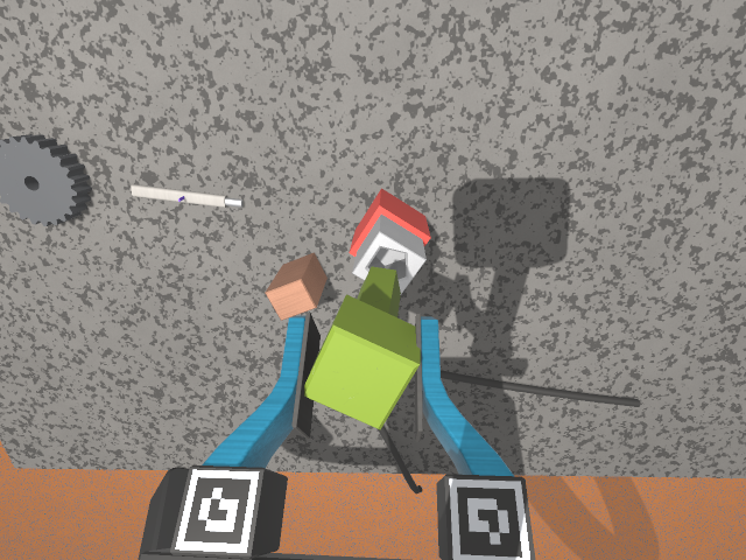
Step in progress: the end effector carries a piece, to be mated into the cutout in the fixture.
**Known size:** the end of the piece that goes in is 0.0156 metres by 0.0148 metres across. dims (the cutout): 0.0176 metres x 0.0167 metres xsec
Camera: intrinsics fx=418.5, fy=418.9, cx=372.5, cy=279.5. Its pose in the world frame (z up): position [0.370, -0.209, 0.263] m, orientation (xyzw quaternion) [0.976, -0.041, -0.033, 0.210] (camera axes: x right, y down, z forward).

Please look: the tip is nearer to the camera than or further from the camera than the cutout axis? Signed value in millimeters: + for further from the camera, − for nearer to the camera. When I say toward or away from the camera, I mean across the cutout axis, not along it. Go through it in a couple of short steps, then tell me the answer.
Tip at (381, 283), cutout at (388, 267)
Gap along the axis ≈ 20.0 mm
Pushed straight in, it lands at (383, 263)
Its miss has a component of 2.9 px nearer to the camera
Scale that way ≈ 2.14 px/mm
Offset = 2.9 / 2.14 = 1.4 mm
So: -1.4

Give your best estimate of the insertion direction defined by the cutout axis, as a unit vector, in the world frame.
[0.00, 0.00, -1.00]

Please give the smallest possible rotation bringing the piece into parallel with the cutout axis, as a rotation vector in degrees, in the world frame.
[3, 4, 0]

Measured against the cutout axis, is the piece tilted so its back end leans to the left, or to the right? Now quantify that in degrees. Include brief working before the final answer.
Tip at (381, 283)
50 mm back along its center line: (364, 351)
If it were straight, that would be at (377, 358)
The difference has a component of 12.5 px to the left
At about 3.58 px/mm, that's 12.5 / 3.58 = 3.5 mm
Its back end leans asin(3.5 / 50) = 4° that way, so its tip points to the right
So: Left, 4°

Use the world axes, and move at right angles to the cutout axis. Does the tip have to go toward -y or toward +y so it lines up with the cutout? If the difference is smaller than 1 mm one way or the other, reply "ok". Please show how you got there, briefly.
Move to the right ≈ 2.4 mm, along [0.99, -0.13, 0.00]
Move further from the camera ≈ 1.3 mm, along [-0.13, -0.99, 0.00]
y: 2.4 × -0.13 + 1.3 × -0.99 = -1.6 mm
So: -y

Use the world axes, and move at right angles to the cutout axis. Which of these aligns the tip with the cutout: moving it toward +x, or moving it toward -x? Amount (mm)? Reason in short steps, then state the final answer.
Move to the right ≈ 2.4 mm, along [0.99, -0.13, 0.00]
Move further from the camera ≈ 1.3 mm, along [-0.13, -0.99, 0.00]
x: 2.4 × 0.99 + 1.3 × -0.13 = 2.2 mm
So: +x, 2.2 mm

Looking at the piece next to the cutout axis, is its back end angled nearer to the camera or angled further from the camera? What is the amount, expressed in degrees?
Nearer, 2°

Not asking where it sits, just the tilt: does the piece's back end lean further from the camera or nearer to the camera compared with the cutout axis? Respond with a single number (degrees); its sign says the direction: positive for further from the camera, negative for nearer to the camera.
-2

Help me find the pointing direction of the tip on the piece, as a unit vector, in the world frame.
[0.06, -0.05, -1.00]

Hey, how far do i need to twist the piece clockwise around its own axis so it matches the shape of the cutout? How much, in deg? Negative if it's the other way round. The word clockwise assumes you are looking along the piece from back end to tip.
8

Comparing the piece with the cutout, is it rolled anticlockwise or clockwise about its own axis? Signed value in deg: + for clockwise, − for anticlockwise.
-8

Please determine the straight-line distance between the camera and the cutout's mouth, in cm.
18.2 cm

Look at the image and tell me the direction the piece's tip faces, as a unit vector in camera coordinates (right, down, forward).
[0.11, -0.37, 0.92]

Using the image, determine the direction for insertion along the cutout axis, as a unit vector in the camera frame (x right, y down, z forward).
[0.05, -0.41, 0.91]

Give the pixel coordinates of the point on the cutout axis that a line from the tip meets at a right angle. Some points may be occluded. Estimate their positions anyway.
(388, 286)
